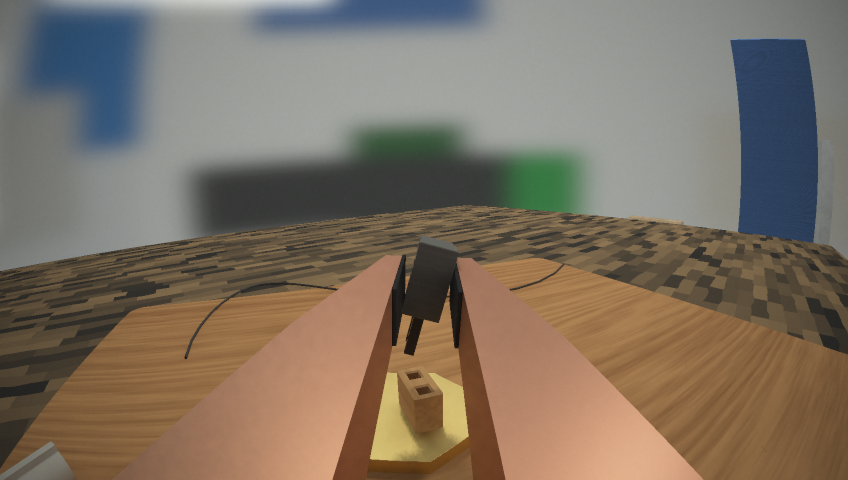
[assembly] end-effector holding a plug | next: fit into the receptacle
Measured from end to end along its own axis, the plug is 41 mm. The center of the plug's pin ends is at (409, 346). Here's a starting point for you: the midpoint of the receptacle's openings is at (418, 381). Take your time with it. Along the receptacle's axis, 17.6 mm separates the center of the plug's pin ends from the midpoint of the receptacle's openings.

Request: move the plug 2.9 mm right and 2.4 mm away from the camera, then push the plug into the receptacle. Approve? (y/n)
No. Tilt the plug's upper end 17 degrees left and 3 degrees towards the camera, pivoting on its leading end. Twist it 21 degrees counterclockwise, as seen from its upper end. Then make that move, and guide it straight in.

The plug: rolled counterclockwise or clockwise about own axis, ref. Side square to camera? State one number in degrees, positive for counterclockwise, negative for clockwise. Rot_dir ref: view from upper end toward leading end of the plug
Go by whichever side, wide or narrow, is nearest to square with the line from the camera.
+4

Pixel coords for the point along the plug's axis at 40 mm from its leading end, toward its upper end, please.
(437, 244)

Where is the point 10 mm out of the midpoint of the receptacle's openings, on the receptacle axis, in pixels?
(417, 360)

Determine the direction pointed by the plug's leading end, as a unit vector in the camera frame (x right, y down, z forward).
[-0.26, 0.96, 0.11]

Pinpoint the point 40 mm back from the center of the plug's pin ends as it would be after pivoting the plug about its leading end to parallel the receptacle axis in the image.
(405, 241)

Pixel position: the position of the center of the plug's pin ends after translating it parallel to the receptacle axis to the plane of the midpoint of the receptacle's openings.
(411, 385)

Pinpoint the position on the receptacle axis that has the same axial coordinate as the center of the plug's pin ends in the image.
(417, 343)

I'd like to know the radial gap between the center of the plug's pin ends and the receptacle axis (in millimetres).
3.8 mm
